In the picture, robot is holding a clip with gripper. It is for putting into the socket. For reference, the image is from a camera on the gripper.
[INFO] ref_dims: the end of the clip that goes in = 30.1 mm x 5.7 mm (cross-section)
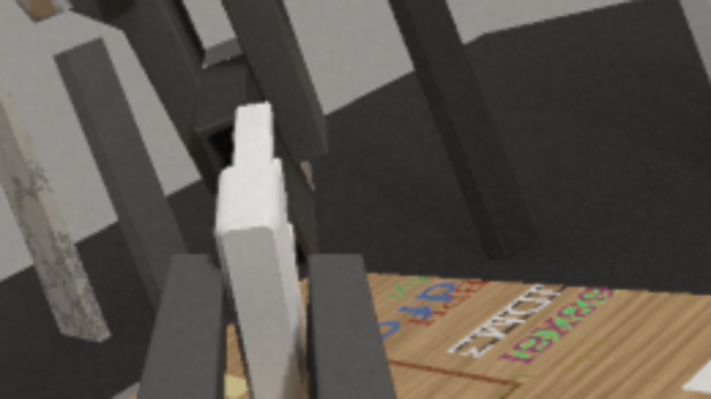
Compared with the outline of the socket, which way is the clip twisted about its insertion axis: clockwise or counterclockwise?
It's twisted clockwise.

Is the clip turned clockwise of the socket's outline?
Yes.

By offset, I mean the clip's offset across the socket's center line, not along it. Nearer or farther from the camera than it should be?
nearer

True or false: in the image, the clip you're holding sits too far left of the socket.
False

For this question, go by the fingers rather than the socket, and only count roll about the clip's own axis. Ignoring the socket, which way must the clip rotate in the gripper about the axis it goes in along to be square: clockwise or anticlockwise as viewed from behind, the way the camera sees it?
clockwise

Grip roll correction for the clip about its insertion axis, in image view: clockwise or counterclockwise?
clockwise
